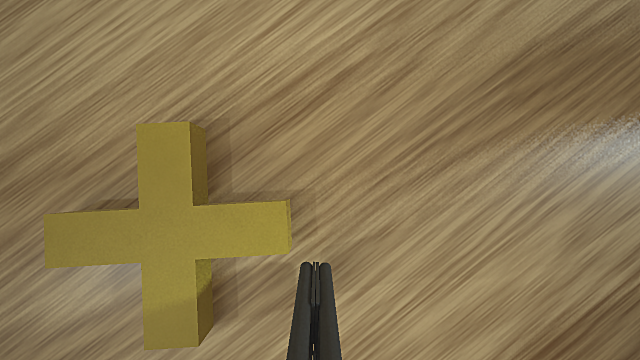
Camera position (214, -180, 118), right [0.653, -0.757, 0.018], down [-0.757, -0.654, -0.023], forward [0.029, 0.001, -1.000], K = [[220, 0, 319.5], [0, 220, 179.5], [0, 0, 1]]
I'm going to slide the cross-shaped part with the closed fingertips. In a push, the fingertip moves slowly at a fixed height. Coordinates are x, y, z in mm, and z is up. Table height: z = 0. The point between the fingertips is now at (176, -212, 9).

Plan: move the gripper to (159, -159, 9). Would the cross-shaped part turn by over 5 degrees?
Yes
